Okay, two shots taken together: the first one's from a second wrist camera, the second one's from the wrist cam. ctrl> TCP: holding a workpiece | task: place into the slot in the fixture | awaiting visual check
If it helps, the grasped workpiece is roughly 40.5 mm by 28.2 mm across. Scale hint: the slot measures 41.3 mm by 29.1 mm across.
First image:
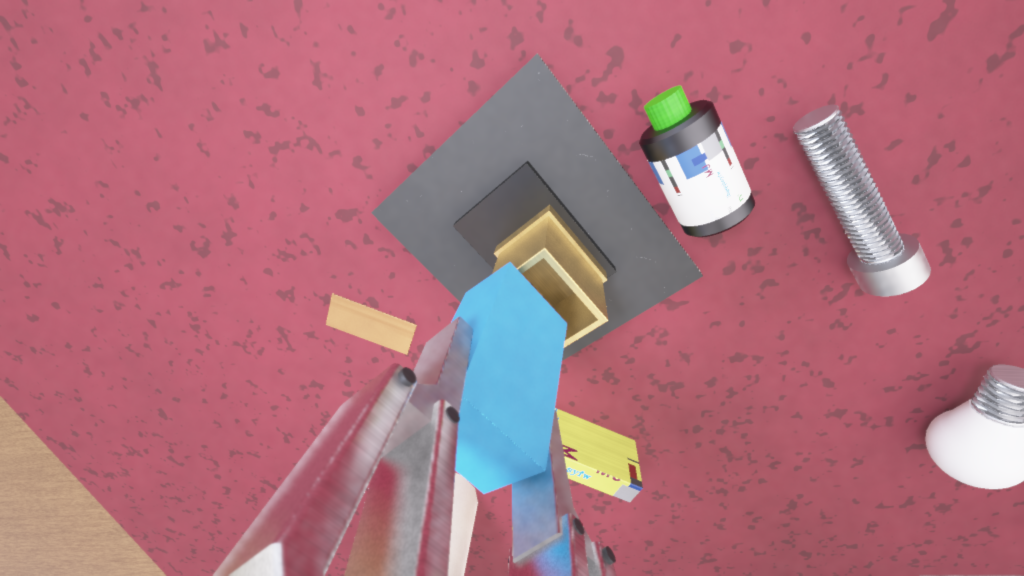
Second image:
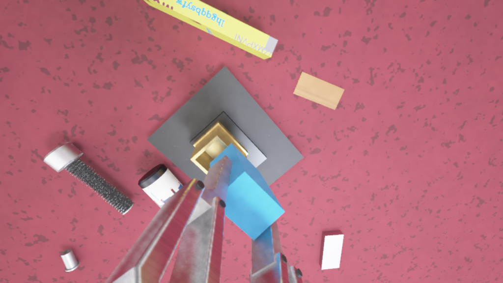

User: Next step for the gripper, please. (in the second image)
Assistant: Swing the workpiece's back end 5° to the left and 5° away from the viewer, pivoting on its tip. Move the workpiece 14.3 mm to the left and 1.1 mm toward the viewer. Then slide it straight in.
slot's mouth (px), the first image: (547, 306)
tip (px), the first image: (516, 307)
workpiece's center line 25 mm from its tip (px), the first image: (505, 342)
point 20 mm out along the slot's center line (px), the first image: (545, 329)
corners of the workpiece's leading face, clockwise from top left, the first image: (466, 292), (510, 261), (567, 323), (522, 348)
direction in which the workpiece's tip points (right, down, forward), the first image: [0.19, -0.54, 0.82]
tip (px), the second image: (235, 167)
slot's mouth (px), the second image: (220, 164)
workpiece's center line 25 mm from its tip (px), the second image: (238, 176)
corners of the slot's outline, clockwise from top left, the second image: (194, 159), (216, 140), (245, 168), (224, 186)
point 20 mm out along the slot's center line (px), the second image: (219, 172)
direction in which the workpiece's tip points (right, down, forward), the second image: [-0.19, -0.22, 0.96]
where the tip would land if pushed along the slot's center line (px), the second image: (234, 164)
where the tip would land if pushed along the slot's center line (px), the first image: (517, 302)
